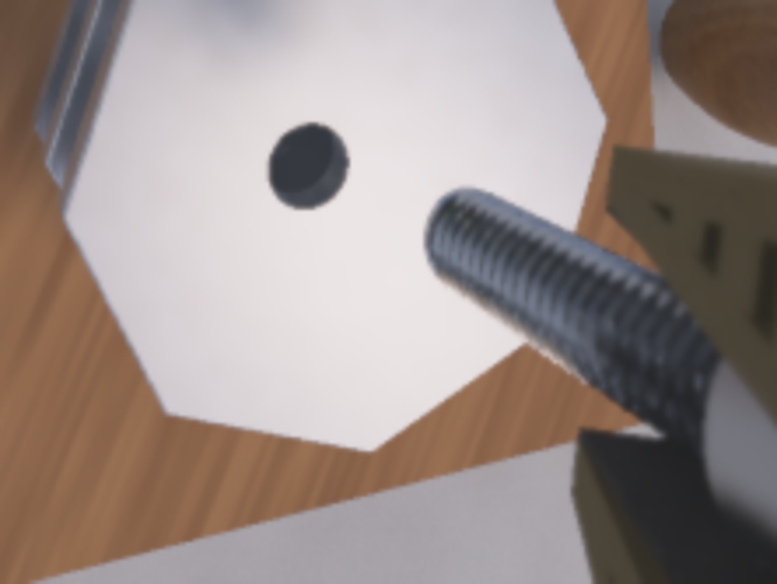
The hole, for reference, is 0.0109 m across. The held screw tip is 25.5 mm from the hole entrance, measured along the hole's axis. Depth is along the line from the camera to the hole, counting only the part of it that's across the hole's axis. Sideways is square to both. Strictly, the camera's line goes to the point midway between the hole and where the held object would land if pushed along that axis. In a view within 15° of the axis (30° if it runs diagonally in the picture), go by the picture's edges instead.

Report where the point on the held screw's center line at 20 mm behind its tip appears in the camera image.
x=609, y=321
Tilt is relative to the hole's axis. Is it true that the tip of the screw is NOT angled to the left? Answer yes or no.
no
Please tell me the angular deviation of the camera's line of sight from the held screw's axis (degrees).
35.1
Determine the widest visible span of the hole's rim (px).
90
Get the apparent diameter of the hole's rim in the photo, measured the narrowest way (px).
79
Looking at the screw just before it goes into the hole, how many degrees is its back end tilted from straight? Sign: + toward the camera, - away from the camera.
+6.6°
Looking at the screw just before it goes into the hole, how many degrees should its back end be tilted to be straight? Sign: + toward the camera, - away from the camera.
-6.6°
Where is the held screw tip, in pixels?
x=466, y=237
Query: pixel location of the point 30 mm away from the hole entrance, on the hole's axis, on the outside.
x=437, y=308
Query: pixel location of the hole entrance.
x=308, y=166
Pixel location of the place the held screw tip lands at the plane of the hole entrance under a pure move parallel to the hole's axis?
x=351, y=133
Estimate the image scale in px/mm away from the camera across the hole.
7.4
